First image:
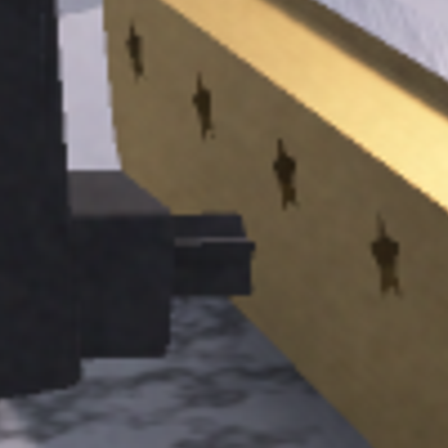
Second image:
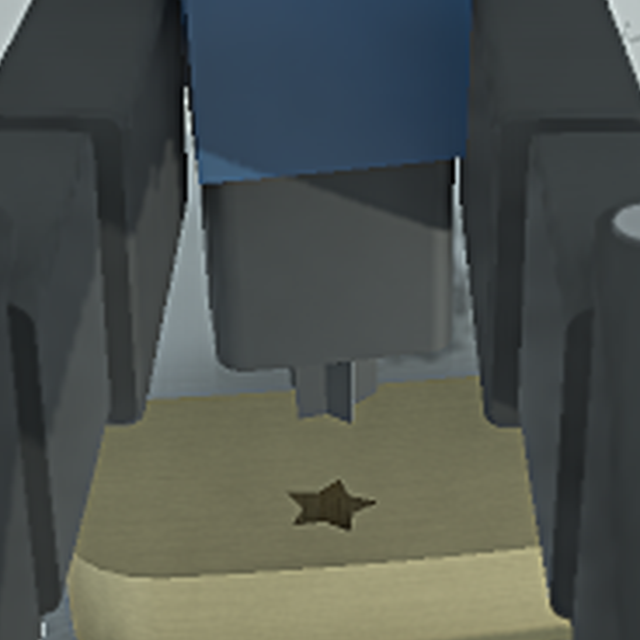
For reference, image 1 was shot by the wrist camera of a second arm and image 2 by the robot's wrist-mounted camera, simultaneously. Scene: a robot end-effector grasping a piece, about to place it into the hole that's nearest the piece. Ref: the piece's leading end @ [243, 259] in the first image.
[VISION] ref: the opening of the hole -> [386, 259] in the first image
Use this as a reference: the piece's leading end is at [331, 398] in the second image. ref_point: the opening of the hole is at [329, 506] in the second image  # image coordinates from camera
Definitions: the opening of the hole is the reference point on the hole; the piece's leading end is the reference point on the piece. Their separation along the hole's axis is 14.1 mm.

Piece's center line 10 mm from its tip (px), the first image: [140, 261]
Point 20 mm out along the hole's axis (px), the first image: [185, 293]
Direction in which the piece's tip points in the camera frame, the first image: [0.95, -0.04, 0.32]
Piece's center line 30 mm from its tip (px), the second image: [322, 127]
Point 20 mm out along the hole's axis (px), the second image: [323, 332]
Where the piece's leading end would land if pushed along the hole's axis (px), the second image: [335, 519]
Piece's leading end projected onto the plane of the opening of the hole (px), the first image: [384, 236]
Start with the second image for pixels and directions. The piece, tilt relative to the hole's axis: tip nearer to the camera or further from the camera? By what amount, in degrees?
Further, 9 degrees
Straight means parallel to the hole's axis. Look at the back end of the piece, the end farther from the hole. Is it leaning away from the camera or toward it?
Toward it
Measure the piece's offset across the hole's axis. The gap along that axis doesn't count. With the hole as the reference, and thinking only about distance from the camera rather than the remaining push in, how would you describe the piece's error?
Closer to the camera than the target
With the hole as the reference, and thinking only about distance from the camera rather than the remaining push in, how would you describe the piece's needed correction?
Further from the camera
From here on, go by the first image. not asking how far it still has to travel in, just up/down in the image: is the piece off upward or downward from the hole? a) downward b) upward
b
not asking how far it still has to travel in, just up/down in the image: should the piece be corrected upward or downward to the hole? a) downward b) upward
a
